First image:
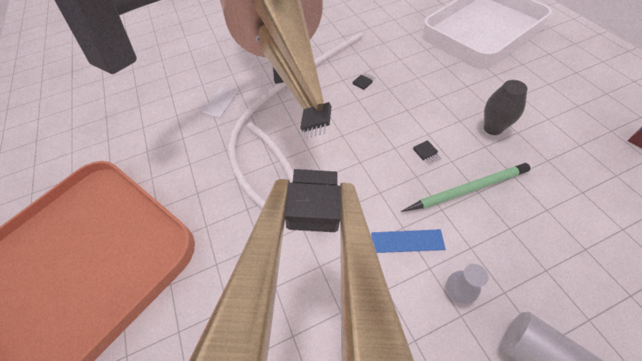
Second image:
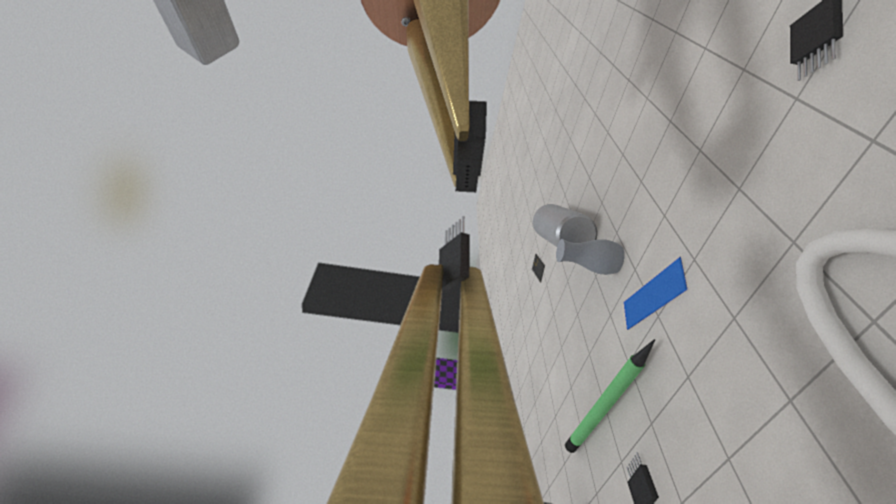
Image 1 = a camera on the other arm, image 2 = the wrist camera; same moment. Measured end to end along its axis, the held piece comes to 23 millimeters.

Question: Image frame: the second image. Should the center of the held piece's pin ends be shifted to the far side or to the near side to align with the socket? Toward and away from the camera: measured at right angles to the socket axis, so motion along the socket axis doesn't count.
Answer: far side
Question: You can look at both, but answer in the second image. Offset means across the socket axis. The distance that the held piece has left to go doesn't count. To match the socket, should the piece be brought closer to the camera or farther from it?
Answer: Farther
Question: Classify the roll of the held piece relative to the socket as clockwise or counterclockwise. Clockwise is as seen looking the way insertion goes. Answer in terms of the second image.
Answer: clockwise
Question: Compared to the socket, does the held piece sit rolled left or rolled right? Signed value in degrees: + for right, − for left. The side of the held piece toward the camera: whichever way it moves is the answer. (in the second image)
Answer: +27
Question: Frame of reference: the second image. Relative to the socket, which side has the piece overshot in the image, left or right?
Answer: Left
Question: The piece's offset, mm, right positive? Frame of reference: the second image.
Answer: -4 mm
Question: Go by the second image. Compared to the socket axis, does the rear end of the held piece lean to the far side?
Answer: yes
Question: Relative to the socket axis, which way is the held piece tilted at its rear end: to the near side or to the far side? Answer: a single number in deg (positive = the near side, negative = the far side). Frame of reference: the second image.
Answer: -3
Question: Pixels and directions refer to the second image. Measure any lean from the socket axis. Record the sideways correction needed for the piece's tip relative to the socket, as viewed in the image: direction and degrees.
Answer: Right, 2°
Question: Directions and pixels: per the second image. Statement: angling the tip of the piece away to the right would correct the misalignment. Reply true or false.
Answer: true
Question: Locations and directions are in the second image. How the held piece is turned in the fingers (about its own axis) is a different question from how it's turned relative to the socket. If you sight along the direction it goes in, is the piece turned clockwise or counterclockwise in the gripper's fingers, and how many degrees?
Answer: Clockwise, 27 degrees
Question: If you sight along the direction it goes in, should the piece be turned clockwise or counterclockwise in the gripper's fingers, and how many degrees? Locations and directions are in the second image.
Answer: Counterclockwise, 27 degrees
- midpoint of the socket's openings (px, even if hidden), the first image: (315, 174)
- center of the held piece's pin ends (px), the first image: (313, 136)
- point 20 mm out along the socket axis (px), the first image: (317, 144)
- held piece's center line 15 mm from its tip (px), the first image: (316, 116)
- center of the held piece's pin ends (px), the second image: (454, 223)
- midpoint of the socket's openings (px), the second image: (467, 176)
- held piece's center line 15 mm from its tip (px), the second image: (453, 262)
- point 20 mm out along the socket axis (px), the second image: (464, 221)
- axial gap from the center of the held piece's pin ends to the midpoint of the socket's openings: 22 mm
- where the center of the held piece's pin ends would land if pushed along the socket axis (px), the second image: (457, 172)
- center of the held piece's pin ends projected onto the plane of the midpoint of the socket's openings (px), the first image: (310, 170)
